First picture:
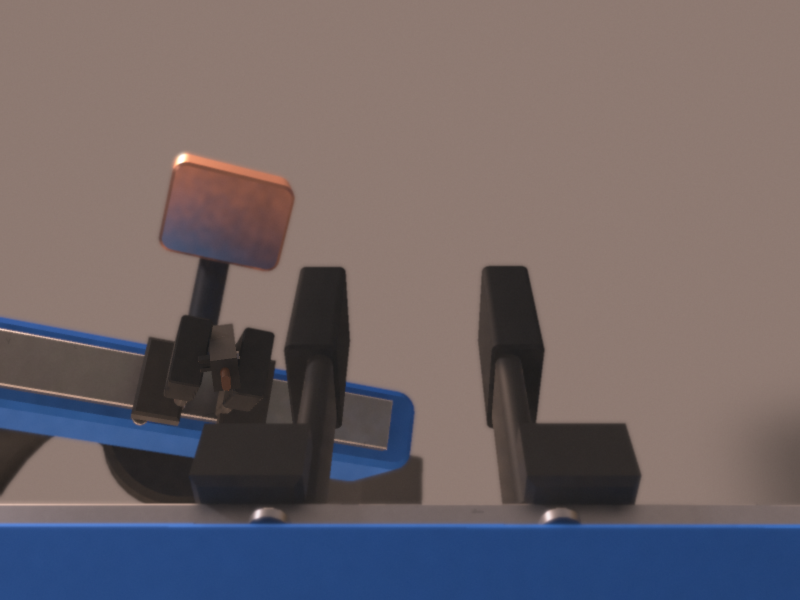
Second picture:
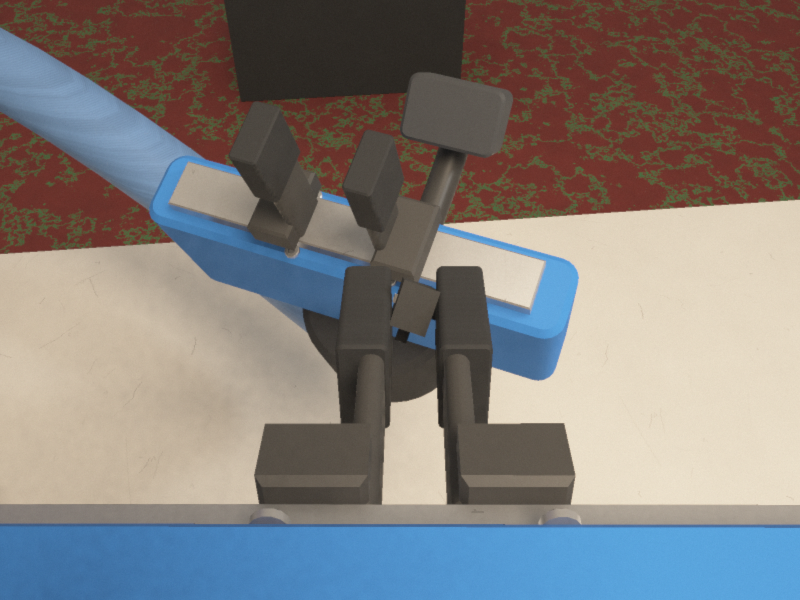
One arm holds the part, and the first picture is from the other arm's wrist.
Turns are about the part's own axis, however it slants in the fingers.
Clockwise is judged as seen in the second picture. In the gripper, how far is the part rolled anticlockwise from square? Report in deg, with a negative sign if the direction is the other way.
-19

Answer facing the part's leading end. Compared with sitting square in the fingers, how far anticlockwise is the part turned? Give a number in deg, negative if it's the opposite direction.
19
